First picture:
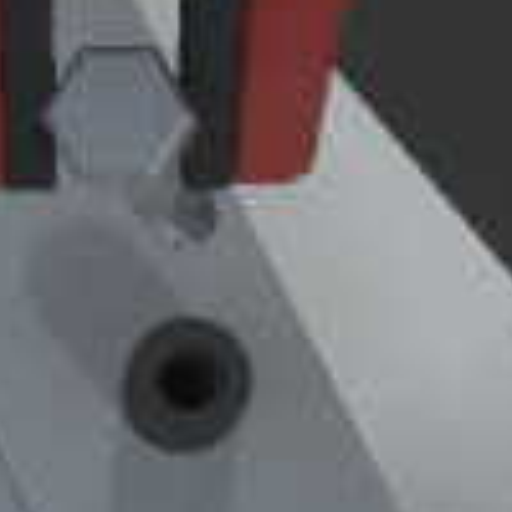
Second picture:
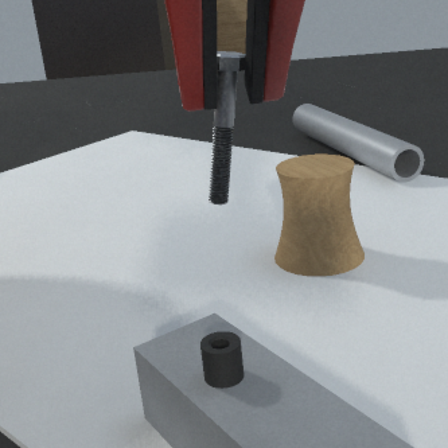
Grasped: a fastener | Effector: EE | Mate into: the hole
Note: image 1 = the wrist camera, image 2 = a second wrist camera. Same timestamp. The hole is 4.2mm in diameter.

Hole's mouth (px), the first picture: (189, 379)
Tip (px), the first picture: (183, 217)
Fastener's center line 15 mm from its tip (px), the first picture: (152, 168)
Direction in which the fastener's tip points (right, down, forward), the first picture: [0.16, 0.03, 0.99]
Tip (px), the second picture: (218, 201)
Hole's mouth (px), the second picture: (220, 342)
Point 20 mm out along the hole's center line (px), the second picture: (211, 260)
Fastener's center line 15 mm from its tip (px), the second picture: (223, 126)
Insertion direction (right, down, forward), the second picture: [0.10, 0.93, 0.35]
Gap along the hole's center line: 34.9 mm
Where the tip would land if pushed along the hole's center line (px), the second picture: (234, 353)
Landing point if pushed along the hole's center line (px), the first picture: (155, 305)

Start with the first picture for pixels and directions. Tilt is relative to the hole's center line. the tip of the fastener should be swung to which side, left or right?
left

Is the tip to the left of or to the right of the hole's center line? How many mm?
Left, 2.4 mm

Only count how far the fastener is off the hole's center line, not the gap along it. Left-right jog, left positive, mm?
-2.4 mm

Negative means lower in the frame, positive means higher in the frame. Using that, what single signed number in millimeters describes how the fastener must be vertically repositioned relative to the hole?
-5.3 mm

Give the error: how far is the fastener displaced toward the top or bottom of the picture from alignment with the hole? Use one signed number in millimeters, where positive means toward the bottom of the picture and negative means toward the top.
-5.3 mm

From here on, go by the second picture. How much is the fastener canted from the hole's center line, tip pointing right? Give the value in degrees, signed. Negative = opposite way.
-9.5

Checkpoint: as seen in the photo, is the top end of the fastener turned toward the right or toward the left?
right
